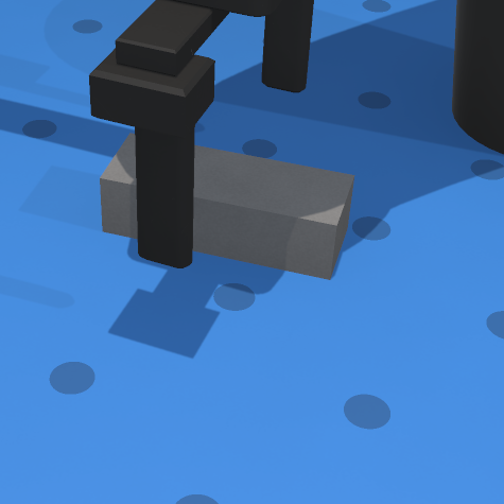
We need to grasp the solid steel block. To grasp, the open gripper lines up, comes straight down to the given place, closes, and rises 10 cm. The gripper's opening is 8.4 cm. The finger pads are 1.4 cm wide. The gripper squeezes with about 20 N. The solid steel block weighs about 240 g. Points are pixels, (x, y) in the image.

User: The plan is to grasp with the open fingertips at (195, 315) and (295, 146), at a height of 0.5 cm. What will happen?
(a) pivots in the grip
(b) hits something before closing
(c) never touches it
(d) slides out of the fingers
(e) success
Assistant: e
